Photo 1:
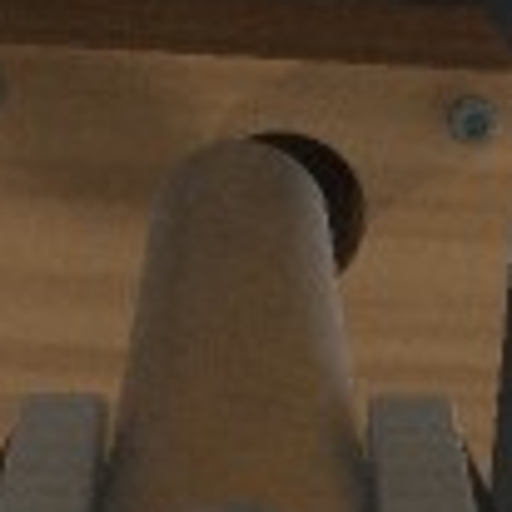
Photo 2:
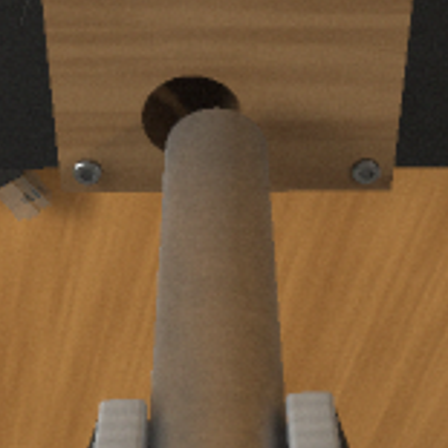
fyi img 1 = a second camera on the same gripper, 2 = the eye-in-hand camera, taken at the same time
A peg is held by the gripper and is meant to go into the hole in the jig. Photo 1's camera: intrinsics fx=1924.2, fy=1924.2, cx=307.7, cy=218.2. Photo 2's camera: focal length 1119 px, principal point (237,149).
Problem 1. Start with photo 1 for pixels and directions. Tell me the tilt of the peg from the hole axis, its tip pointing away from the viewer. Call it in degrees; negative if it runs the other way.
0.0
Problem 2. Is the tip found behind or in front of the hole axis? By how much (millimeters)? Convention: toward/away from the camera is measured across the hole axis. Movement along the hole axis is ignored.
2 mm in front
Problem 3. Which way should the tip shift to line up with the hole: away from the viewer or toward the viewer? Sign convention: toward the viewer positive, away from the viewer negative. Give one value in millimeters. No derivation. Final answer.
-2
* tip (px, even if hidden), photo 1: (239,220)
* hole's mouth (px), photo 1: (279,216)
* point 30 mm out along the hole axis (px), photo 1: (284,301)
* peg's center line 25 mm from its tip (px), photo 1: (238,293)
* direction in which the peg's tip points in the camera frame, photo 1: [-0.03, -0.27, 0.96]
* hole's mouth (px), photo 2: (192,118)
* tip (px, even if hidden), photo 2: (216,144)
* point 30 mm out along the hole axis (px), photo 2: (190,217)
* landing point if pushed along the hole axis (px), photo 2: (216,123)
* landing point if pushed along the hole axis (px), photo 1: (239,203)
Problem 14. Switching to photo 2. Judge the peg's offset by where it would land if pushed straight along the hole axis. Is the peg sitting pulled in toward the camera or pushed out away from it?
Pushed out away from the camera, 1 mm.
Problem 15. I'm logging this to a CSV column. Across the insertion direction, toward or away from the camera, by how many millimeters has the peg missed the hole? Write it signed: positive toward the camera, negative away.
-1
